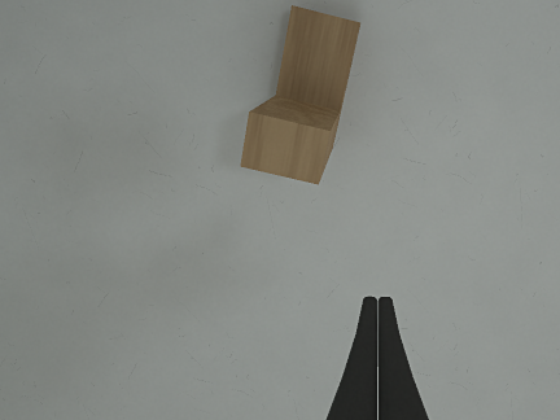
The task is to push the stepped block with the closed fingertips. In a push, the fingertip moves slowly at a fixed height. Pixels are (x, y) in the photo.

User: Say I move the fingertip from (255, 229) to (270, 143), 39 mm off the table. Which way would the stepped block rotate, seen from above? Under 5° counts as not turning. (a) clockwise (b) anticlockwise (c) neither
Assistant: a
